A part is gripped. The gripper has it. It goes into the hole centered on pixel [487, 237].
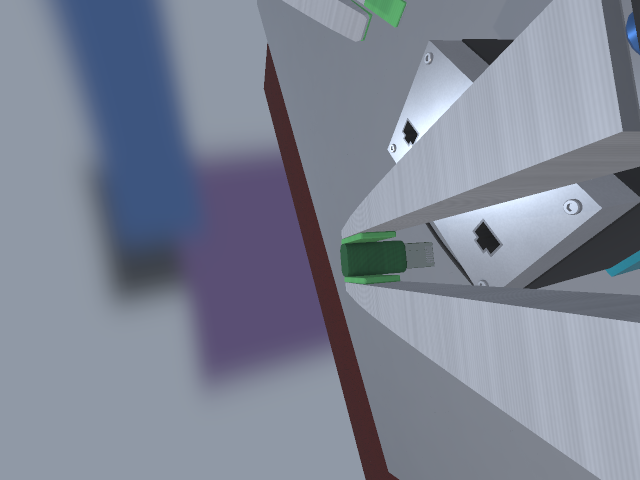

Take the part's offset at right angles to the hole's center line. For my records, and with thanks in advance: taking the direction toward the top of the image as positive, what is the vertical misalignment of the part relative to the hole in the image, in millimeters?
-2 mm
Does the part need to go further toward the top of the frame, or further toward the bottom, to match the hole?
Further toward the top
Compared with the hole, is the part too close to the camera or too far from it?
Too far
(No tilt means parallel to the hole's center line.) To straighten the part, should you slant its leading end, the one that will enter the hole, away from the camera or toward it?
away
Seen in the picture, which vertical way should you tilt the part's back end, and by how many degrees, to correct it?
Down, 7°
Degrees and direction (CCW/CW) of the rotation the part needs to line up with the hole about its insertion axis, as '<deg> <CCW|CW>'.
30 CCW
